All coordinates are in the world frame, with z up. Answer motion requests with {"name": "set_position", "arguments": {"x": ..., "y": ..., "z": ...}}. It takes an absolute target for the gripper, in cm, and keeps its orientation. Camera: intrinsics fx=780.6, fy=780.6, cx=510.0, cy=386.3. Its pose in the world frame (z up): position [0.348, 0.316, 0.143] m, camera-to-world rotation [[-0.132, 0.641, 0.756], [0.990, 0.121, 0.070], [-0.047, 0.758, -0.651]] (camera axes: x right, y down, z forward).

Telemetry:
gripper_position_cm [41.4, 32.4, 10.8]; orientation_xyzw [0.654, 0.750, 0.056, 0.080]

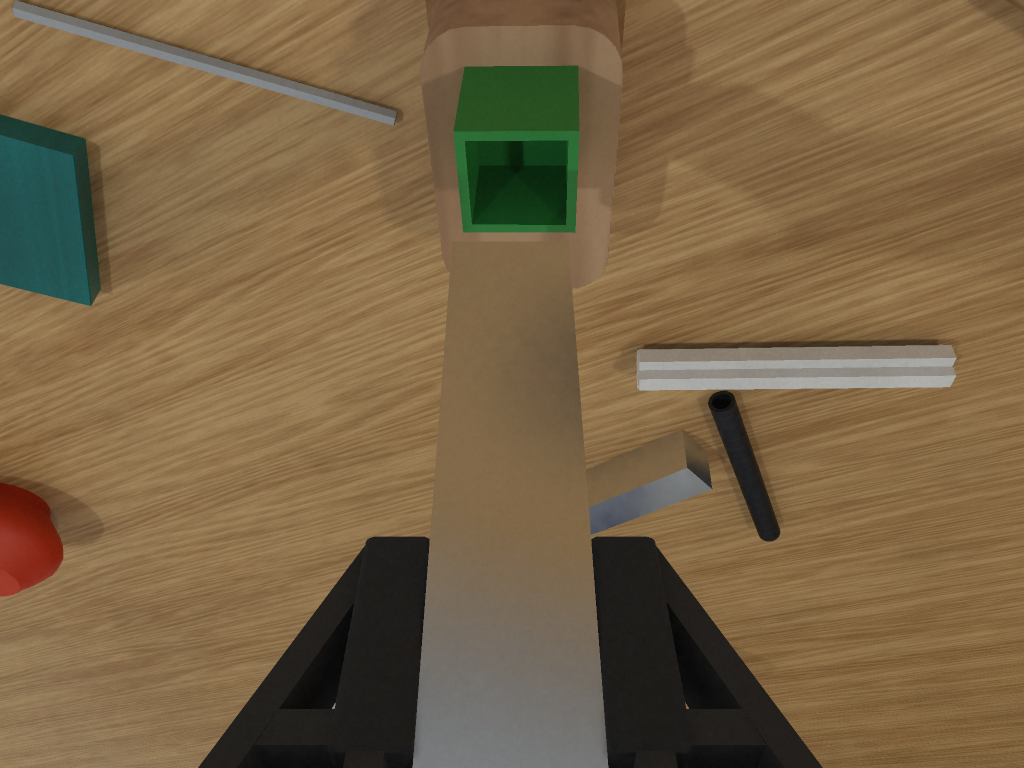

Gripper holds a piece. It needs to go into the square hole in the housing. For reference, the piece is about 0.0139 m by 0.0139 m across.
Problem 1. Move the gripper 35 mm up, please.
{"name": "set_position", "arguments": {"x": 41.4, "y": 32.4, "z": 14.3}}
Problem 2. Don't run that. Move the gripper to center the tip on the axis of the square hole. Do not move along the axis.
{"name": "set_position", "arguments": {"x": 41.5, "y": 32.4, "z": 10.8}}
